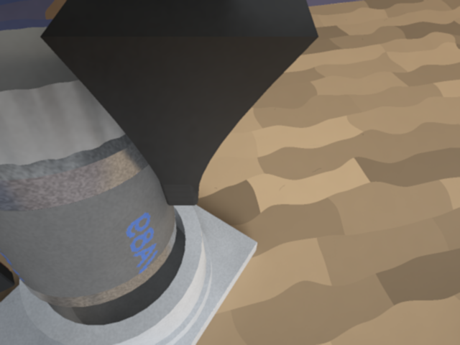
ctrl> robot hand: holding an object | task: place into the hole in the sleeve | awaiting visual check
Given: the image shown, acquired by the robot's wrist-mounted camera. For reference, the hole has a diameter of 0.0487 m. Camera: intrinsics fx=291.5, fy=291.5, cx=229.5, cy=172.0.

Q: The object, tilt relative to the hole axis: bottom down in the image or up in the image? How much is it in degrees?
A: 16° down
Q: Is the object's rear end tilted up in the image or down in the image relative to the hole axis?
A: Up
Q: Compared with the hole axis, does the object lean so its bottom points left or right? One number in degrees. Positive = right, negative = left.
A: -1
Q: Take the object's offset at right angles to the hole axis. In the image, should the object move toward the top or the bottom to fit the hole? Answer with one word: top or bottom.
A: top
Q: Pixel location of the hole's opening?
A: (114, 246)
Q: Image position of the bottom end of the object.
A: (105, 240)
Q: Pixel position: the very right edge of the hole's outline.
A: (185, 246)
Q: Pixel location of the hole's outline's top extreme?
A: (128, 187)
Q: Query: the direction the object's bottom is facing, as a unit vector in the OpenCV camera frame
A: [-0.02, 0.79, 0.62]
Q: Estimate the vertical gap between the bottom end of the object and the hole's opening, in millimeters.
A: 10
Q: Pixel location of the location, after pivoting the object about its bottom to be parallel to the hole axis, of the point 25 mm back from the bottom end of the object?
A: (69, 198)
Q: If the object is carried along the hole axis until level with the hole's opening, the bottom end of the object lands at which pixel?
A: (115, 253)
